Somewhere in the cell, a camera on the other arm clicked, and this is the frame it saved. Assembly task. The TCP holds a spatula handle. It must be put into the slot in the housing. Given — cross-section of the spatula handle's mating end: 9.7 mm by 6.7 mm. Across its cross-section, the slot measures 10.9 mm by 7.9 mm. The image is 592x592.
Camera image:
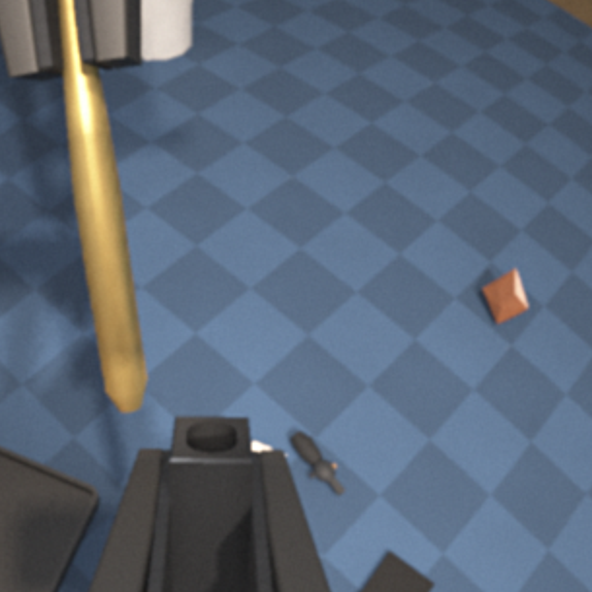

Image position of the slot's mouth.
(211, 436)
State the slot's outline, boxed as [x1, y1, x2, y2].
[185, 421, 237, 452]
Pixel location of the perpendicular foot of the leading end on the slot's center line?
(211, 434)
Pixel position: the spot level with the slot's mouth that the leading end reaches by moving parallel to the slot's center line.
(130, 407)
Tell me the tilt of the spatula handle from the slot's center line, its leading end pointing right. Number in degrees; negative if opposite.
+6
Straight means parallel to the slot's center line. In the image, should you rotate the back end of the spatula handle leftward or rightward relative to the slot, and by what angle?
Rightward, 6°
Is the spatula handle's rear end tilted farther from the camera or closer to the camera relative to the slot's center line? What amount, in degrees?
0°
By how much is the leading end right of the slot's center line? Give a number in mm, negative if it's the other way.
-13
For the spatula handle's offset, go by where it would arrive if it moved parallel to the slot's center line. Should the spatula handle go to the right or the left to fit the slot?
It should go to the right.
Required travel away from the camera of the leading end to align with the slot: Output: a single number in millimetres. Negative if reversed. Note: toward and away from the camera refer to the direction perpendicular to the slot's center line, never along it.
-12
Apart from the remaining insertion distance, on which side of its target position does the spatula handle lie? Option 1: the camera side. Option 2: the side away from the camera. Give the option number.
2
